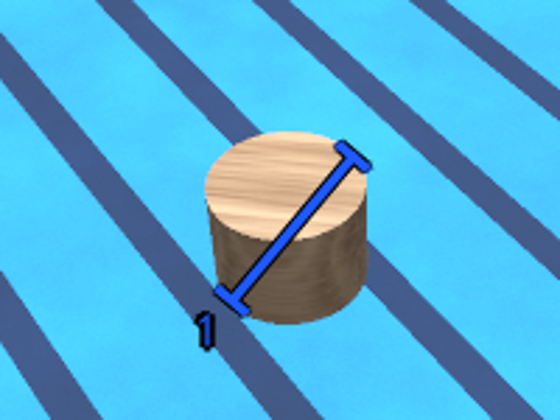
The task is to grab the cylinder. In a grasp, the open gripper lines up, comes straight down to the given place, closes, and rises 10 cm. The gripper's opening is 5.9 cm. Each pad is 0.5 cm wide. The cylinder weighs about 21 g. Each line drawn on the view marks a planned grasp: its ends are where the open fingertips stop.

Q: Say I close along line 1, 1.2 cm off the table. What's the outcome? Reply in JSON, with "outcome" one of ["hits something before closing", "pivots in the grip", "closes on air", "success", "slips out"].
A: {"outcome": "success"}
